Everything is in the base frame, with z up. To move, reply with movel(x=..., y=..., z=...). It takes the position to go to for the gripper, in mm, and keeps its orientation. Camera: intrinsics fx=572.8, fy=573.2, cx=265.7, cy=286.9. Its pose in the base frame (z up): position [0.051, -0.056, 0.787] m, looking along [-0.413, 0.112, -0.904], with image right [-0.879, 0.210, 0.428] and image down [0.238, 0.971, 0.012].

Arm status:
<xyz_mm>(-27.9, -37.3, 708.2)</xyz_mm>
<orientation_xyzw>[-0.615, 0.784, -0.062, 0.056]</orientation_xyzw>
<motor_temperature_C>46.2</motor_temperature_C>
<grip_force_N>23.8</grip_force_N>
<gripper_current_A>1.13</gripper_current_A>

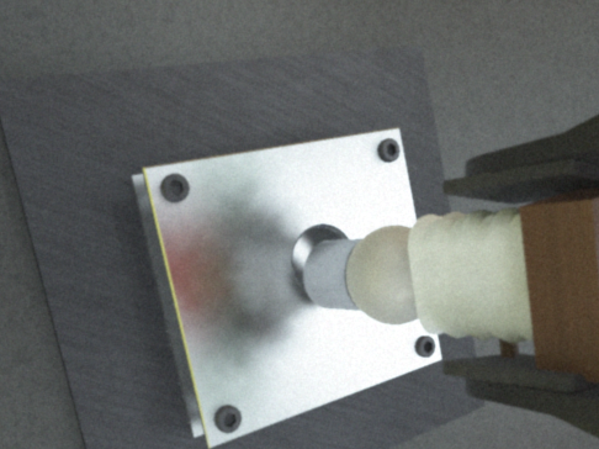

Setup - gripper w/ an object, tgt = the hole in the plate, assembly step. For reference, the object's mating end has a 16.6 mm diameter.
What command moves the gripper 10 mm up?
movel(x=-27.9, y=-37.3, z=718.2)
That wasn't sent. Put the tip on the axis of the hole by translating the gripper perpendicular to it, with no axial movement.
movel(x=-28.8, y=-40.5, z=708.2)
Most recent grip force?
23.8 N
